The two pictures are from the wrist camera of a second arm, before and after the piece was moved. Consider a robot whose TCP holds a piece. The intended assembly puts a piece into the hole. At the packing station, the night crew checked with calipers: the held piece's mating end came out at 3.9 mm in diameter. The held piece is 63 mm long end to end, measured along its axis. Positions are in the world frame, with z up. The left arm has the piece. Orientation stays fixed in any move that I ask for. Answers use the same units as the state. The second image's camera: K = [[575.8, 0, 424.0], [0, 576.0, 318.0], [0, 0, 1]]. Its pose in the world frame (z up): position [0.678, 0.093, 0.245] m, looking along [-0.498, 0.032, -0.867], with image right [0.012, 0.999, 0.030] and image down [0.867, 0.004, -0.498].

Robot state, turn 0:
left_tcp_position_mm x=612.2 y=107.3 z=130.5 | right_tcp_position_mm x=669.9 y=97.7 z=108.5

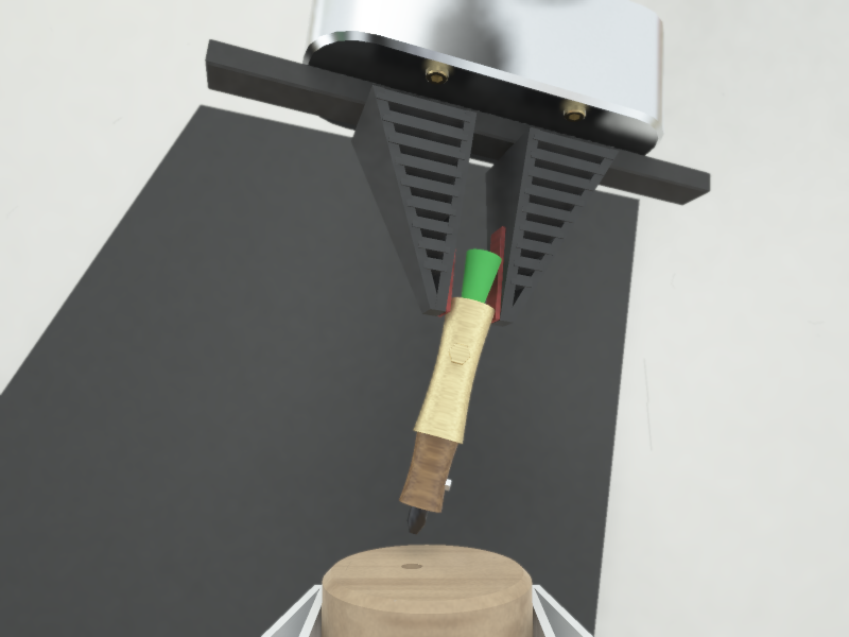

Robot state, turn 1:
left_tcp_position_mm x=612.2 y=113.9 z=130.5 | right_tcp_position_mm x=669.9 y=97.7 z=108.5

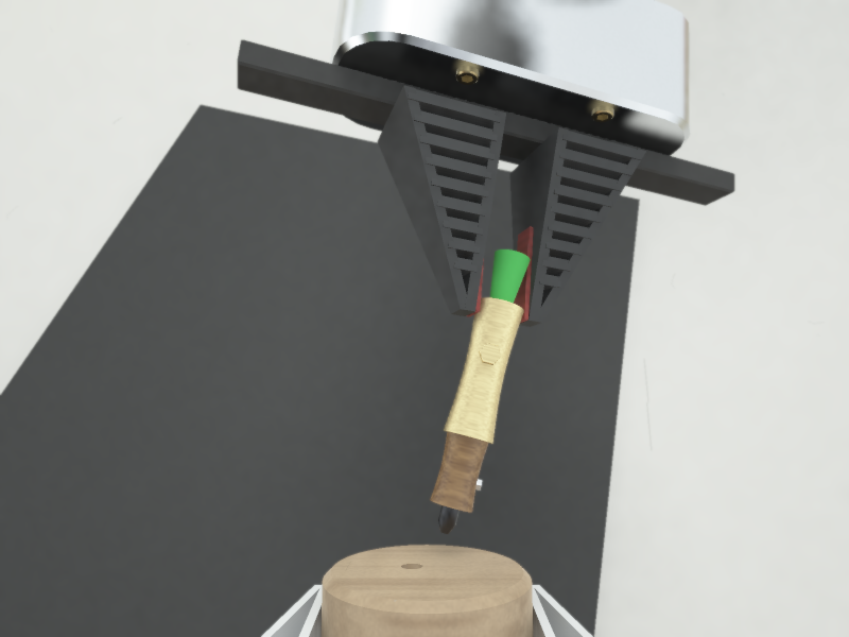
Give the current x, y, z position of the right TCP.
x=669.9 y=97.7 z=108.5
